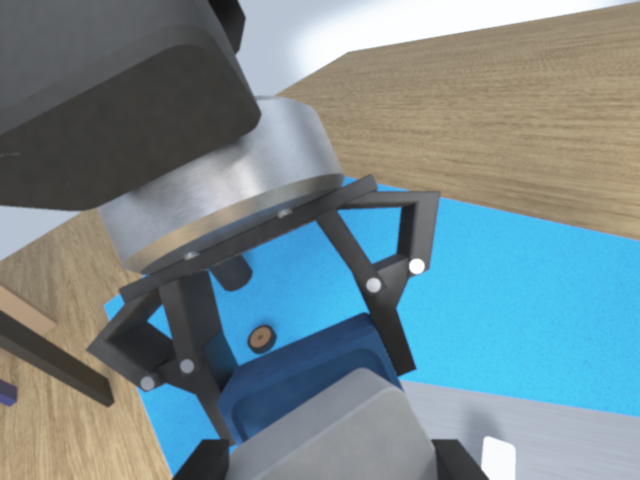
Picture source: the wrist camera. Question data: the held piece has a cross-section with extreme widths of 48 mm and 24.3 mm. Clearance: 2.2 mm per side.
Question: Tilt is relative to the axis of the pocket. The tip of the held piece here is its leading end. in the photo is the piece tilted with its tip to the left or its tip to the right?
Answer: left
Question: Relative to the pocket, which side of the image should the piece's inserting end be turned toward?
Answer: Right
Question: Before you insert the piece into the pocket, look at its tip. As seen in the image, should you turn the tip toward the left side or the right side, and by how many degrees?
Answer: The right side, 11 degrees
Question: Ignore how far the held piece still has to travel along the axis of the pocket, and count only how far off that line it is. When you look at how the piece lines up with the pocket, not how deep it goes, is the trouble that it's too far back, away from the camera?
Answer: Yes
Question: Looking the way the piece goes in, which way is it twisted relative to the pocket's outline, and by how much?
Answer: Counterclockwise, 3°
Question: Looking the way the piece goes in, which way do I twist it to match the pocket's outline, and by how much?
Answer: Clockwise, 3°
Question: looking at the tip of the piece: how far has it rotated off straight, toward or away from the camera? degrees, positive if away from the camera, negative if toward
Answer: +16°
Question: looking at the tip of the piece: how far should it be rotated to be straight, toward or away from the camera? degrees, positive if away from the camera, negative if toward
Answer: -16°
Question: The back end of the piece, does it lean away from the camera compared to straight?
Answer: No
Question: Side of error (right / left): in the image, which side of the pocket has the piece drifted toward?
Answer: Right
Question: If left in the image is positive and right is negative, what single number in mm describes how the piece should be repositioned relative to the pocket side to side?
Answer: +1.2 mm
